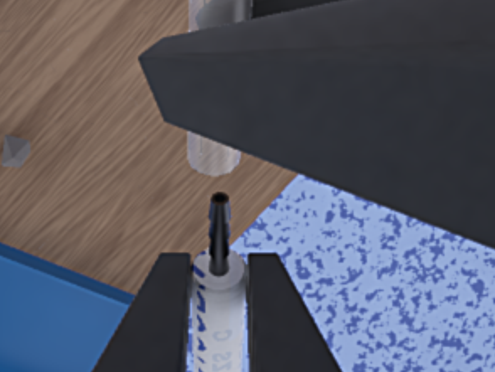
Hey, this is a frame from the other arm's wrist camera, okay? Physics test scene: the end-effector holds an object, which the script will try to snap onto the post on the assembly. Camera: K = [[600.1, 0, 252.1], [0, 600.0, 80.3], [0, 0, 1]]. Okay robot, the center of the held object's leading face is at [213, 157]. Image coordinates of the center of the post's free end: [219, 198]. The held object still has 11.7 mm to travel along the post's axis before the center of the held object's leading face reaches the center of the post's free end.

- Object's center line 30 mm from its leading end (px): [220, 9]
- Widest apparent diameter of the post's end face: 18 px
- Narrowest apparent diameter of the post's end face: 14 px
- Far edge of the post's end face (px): [219, 191]
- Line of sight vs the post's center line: 43°
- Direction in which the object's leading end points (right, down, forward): [-0.07, 0.79, 0.61]
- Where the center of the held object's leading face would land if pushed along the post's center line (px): [213, 204]
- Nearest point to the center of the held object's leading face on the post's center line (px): [220, 152]
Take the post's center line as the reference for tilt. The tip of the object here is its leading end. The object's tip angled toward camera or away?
away
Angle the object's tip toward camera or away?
toward
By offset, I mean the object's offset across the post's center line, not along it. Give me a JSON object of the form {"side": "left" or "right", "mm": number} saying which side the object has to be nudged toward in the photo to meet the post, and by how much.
{"side": "right", "mm": 1.2}
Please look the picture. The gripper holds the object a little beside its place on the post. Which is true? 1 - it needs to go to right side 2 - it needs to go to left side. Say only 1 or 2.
1
